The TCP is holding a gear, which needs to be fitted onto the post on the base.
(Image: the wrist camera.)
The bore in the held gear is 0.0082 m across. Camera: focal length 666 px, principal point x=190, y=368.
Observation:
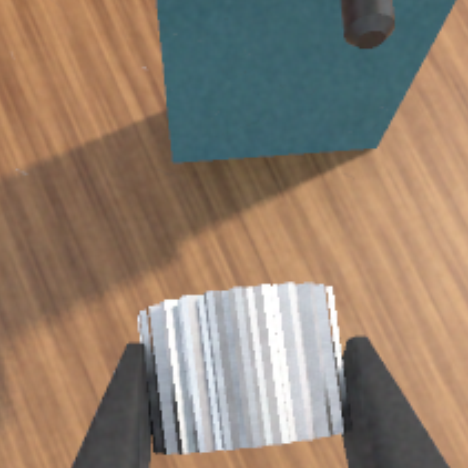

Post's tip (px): x=370, y=40
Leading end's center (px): x=234, y=303
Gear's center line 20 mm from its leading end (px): x=249, y=423
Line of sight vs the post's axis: 57°
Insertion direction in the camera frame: [-0.07, -0.99, 0.15]
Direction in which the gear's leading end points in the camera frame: [-0.12, -0.99, 0.06]
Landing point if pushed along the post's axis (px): x=220, y=133
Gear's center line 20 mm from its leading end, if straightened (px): x=244, y=423
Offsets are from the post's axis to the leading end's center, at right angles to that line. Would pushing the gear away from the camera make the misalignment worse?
Yes
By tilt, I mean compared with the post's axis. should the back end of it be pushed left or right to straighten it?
left
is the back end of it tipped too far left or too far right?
right
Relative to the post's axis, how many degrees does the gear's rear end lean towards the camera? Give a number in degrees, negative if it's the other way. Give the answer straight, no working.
-6
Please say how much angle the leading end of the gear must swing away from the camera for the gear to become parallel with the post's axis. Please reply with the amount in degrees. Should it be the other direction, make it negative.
6
